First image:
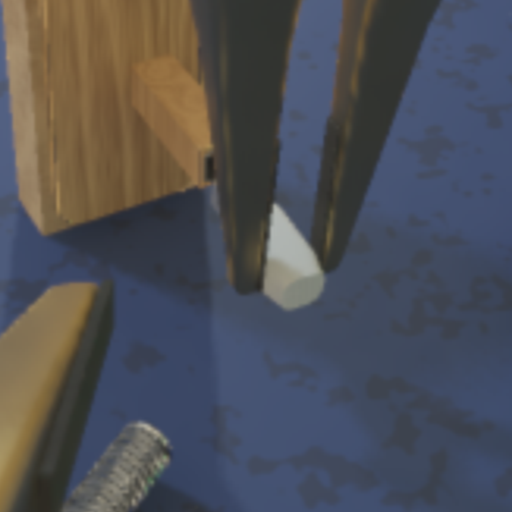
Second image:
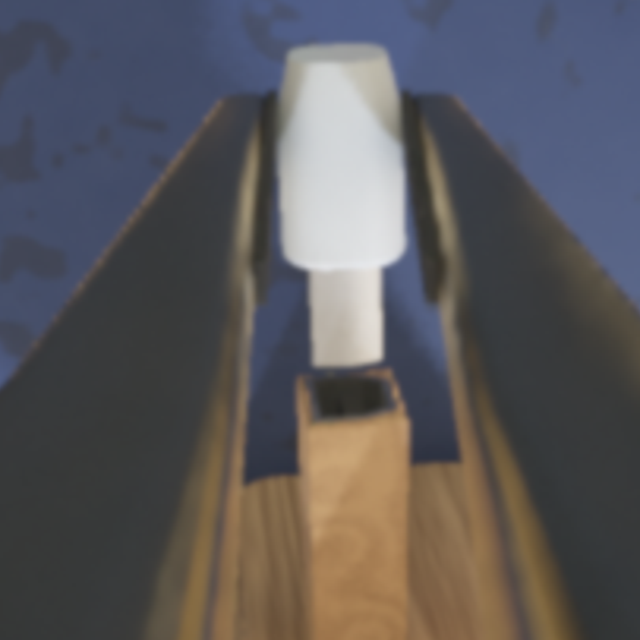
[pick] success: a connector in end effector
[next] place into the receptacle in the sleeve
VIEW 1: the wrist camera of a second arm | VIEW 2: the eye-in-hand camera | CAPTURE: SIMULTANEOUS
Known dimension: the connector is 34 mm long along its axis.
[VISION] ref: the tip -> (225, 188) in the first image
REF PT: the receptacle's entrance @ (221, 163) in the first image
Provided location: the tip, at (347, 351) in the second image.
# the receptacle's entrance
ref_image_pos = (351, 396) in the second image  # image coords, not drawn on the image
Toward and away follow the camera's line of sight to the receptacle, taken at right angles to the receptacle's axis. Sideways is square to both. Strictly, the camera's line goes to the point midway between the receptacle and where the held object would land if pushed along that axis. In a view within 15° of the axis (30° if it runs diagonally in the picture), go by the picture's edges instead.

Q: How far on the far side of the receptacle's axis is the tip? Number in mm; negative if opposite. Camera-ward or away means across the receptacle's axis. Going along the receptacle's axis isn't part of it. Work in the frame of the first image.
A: +4

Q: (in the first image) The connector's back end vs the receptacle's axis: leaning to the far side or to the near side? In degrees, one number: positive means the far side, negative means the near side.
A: +5

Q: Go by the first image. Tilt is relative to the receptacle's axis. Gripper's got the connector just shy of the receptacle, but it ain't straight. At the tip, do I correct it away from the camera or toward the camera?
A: Away

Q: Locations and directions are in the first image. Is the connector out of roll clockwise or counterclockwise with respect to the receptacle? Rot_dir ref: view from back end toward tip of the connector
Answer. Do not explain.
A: clockwise

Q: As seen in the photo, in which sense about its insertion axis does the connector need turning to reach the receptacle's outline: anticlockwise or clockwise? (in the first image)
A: anticlockwise
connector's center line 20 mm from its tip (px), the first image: (270, 247)
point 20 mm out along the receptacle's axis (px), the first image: (265, 216)
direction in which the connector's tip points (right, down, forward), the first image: [-0.52, -0.58, 0.63]
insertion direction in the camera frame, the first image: [-0.52, -0.51, 0.69]
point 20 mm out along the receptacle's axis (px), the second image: (349, 229)
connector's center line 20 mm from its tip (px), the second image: (341, 180)
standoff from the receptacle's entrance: 3 mm
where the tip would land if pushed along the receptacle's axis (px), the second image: (347, 374)
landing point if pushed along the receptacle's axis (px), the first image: (219, 180)

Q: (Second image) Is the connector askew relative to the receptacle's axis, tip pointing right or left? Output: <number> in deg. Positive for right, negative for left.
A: +1

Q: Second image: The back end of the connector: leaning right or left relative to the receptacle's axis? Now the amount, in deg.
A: 1 deg left
